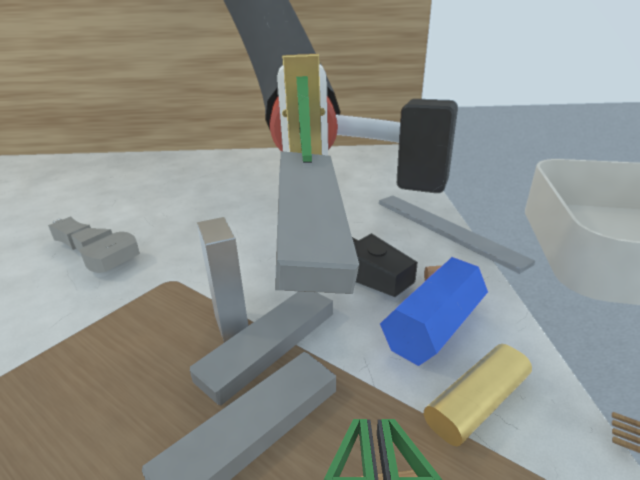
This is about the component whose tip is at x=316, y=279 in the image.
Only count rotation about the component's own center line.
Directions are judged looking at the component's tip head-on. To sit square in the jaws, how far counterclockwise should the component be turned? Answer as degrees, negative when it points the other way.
9
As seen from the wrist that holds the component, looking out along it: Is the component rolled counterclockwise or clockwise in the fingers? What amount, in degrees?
counterclockwise, 9°
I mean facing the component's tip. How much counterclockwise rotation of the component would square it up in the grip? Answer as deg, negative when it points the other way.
9
